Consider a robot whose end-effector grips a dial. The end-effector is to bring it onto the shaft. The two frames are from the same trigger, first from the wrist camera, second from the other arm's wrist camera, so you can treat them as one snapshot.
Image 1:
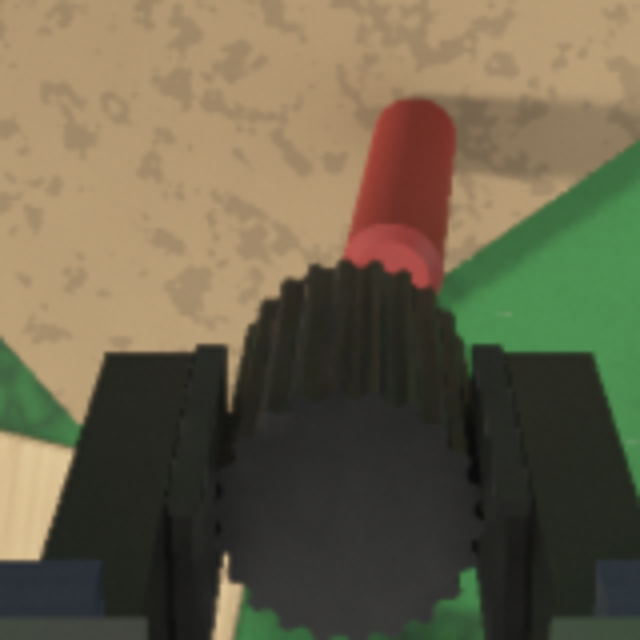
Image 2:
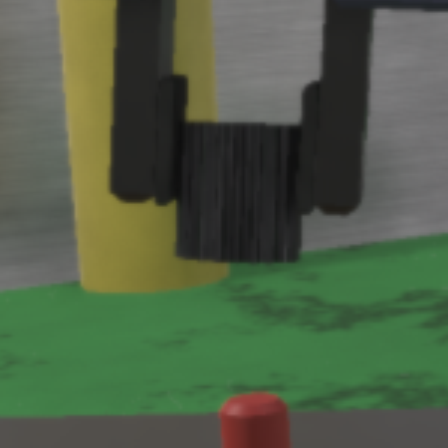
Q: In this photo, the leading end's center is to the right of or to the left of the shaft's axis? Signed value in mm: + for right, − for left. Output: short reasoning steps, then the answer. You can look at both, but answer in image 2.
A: Leading end at (237, 258), shaft at (253, 398)
Gap along the axis ≈ 16.4 mm
Pushed straight on, it lands at (247, 393)
Its miss has a component of 4.9 px left
Scale that way ≈ 8.39 px/mm
Offset = 4.9 / 8.39 = 0.6 mm
So: -0.6
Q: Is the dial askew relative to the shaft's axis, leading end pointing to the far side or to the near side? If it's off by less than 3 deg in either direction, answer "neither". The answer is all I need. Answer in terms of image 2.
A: near side
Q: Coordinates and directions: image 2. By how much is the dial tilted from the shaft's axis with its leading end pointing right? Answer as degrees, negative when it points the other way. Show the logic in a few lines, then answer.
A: Leading end at (237, 258)
10 mm back along its center line: (240, 174)
If it were straight, that would be at (231, 174)
The difference has a component of 8.8 px right
At about 8.48 px/mm, that's 8.8 / 8.48 = 1.0 mm
Its back end leans asin(1.0 / 10) = 6° that way, so its leading end points left
So: -6
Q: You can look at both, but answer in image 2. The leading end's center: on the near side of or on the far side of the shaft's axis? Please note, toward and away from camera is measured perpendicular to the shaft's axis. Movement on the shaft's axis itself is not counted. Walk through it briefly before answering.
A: Image 2: leading end at (237, 258), shaft at (253, 398)
Image 1: leading end at (354, 364), shaft at (390, 277)
Let g be the gap along the axis, d the offset away from image 2's camera, and s the offset to the right in image 2
s ≈ -0.6 mm
In image 2 it looks 16.7 mm out along the axis: 0.97 g + 0.23 d = 16.7
In image 1 it looks 5.8 mm out along the axis: 0.51 g - 0.83 d - 0.23 s = 5.8
Solving: g = 16.4 mm, d = 3.3 mm
So: far side
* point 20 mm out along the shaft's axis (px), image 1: (362, 442)
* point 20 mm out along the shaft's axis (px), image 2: (240, 231)
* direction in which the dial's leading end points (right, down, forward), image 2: [-0.03, 1.00, 0.09]
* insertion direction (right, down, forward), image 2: [0.08, 0.98, 0.16]
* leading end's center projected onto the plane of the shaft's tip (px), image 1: (378, 241)
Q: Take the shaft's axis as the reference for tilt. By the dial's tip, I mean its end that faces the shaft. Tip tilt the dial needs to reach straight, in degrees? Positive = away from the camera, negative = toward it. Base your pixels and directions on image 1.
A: -6°
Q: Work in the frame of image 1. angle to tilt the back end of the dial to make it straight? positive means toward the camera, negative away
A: -6°
